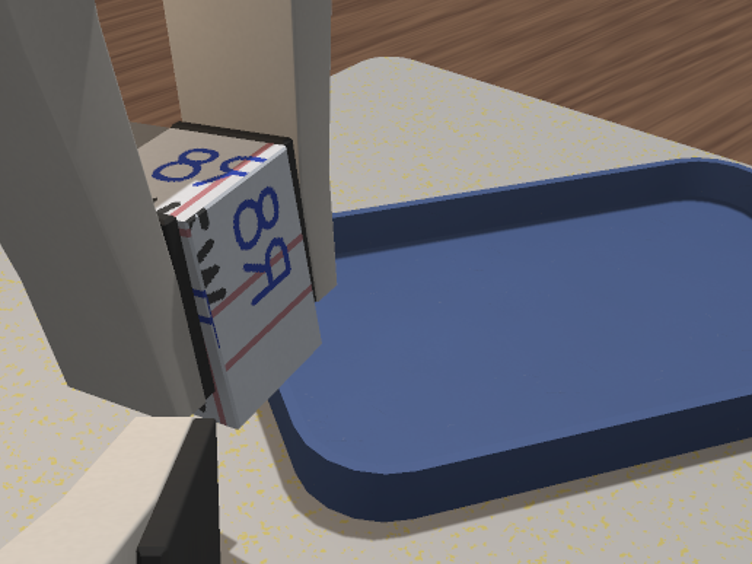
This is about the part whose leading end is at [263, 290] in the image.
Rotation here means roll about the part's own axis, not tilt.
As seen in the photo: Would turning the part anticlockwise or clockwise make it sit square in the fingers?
clockwise
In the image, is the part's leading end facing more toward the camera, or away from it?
toward
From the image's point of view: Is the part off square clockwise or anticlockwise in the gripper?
anticlockwise
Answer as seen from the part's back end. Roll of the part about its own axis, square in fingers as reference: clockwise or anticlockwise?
clockwise
